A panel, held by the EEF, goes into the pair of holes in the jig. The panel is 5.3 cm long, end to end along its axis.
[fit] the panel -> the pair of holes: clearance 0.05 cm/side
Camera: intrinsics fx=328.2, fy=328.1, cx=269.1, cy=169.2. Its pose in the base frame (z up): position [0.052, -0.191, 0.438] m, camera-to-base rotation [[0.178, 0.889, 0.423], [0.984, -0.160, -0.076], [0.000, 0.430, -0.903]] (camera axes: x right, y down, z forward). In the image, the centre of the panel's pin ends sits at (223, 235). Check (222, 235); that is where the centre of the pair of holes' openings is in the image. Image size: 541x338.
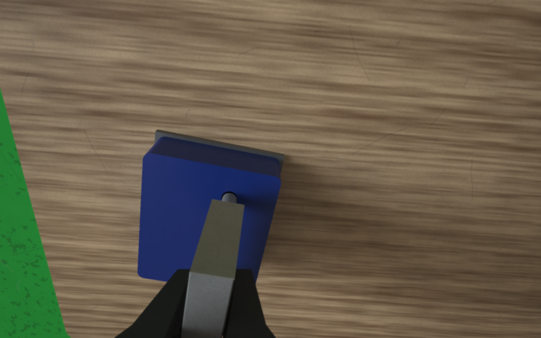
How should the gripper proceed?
It's lined up and straight, so push it straight in.

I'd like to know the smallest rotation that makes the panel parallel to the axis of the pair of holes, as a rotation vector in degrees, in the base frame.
[0, 0, 0]

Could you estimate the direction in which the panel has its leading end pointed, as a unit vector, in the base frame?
[0.00, 0.00, -1.00]

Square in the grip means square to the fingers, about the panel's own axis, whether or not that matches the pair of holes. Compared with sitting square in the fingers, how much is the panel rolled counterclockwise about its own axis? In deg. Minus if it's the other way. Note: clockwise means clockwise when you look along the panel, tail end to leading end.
-11.8
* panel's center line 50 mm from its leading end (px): (202, 333)
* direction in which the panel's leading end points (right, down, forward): [0.00, -0.43, 0.90]
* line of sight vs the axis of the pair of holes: 37.5°

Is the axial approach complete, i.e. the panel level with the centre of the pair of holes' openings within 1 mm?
yes
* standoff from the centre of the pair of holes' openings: 0.2 mm
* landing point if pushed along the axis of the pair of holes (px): (223, 235)
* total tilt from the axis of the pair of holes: 0.0°
